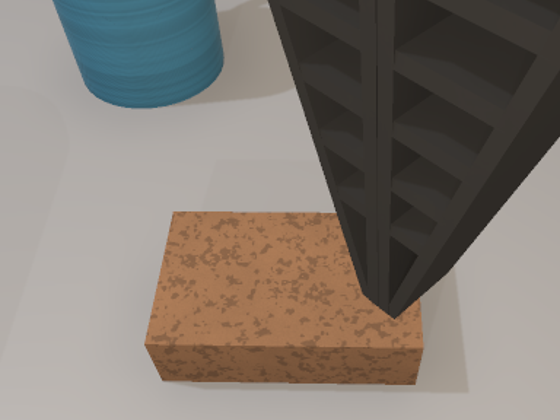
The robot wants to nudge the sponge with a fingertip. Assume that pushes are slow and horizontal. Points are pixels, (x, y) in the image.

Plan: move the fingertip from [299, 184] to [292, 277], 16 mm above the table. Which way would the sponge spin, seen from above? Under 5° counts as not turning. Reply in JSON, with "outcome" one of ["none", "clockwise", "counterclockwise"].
{"outcome": "none"}
